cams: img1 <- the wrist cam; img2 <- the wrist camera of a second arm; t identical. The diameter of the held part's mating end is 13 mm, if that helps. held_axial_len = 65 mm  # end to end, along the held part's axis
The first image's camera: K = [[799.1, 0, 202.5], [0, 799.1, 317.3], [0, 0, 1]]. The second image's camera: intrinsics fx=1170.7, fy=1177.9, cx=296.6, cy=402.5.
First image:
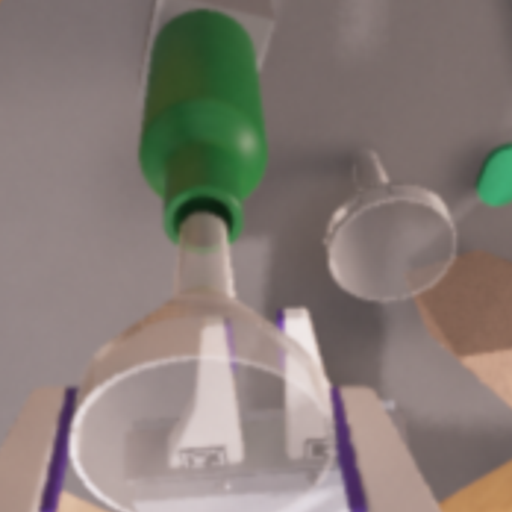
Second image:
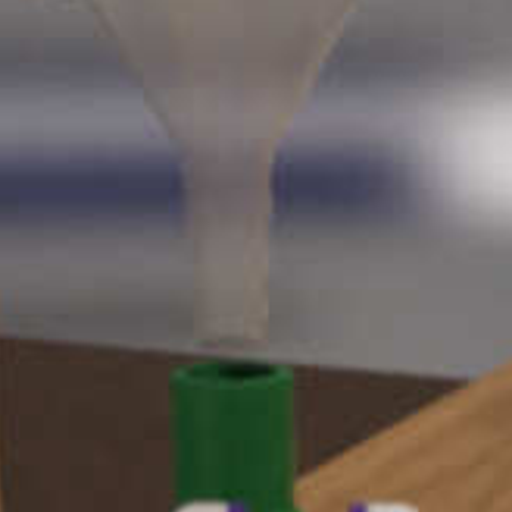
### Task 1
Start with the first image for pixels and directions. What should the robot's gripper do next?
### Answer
It's lined up and straight, so slide it straight in.
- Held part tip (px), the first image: (203, 232)
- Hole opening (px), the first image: (203, 222)
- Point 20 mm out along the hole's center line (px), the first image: (203, 274)
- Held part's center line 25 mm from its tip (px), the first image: (203, 301)
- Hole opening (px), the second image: (231, 371)
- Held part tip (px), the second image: (231, 345)
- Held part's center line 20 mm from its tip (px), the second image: (228, 211)
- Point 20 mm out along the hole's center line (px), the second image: (228, 239)
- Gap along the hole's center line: 0.0040 m
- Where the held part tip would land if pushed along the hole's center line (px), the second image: (231, 371)
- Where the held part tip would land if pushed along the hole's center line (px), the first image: (203, 222)
